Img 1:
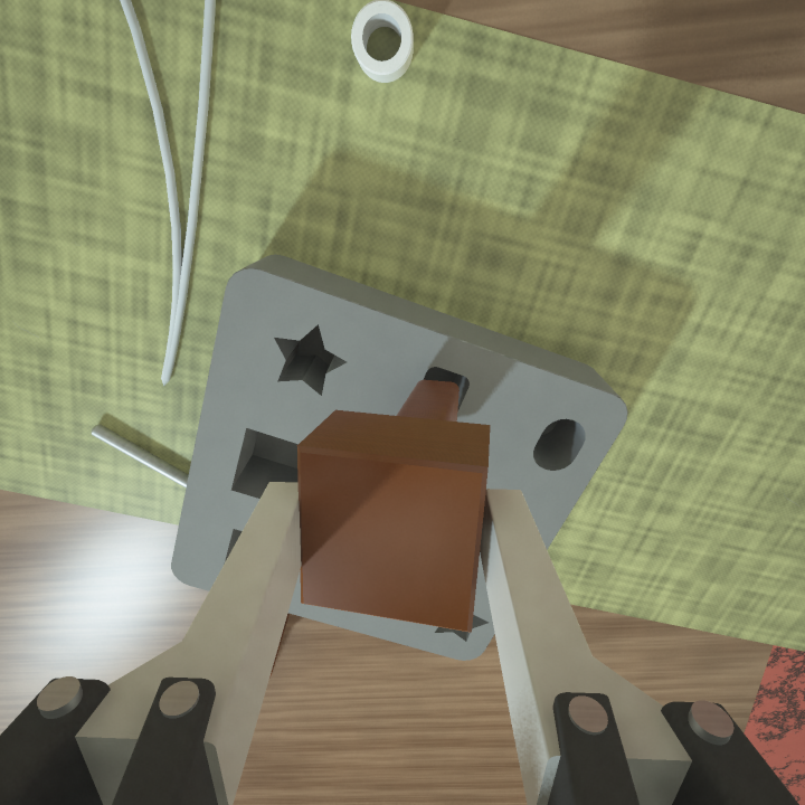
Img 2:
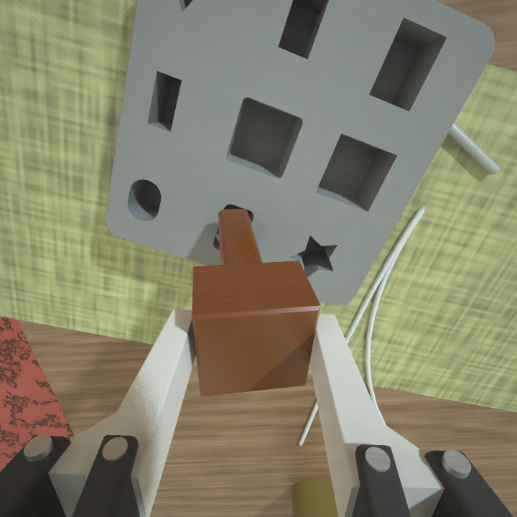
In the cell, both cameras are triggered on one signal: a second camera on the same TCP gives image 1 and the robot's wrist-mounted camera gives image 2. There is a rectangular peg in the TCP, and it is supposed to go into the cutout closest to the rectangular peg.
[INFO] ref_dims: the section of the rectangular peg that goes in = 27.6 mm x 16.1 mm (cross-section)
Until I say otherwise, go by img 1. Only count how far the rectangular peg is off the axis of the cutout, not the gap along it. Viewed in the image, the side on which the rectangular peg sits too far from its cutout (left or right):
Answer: Left

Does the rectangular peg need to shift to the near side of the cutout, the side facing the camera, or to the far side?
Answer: near

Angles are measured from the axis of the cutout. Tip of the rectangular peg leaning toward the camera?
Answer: No

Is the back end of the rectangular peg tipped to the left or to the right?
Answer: left

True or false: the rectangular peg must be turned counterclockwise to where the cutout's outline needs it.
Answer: False

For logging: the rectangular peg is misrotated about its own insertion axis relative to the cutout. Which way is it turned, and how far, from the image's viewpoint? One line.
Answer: counterclockwise 18 degrees
